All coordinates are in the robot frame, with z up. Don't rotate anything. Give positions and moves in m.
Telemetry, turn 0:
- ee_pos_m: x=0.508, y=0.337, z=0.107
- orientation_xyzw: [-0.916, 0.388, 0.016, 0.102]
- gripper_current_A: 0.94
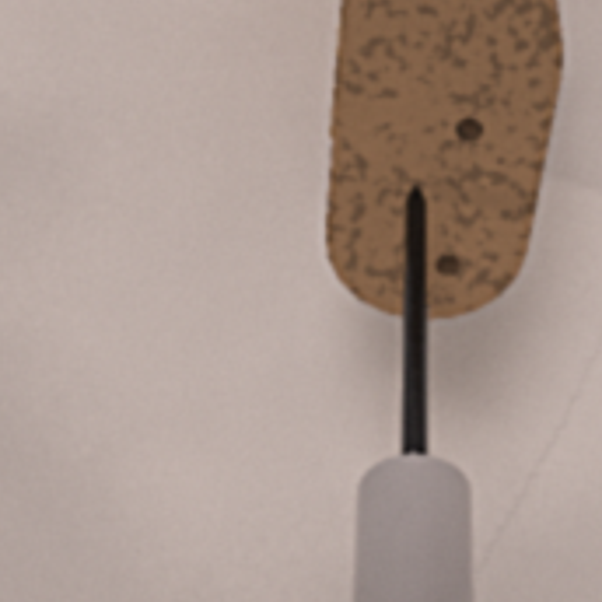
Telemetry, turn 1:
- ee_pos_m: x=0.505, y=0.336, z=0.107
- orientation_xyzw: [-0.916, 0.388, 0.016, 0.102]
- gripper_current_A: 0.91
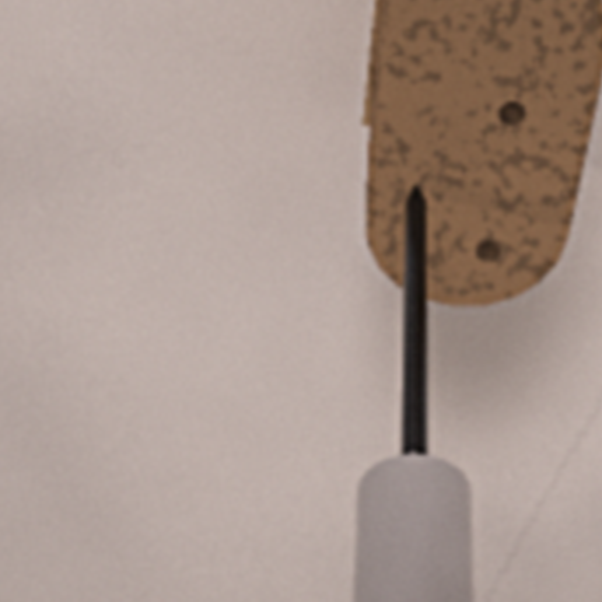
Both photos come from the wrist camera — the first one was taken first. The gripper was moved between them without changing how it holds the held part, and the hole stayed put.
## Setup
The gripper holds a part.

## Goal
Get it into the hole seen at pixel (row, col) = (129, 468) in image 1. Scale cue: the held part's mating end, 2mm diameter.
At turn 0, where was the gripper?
x=0.508, y=0.337, z=0.107
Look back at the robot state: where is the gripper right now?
x=0.505, y=0.336, z=0.107
